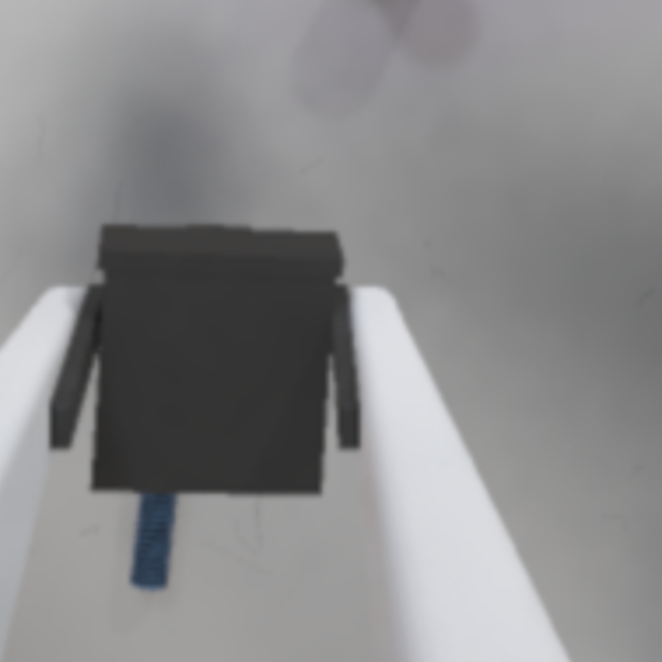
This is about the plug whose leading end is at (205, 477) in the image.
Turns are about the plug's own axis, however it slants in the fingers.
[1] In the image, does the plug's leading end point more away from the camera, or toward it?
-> away
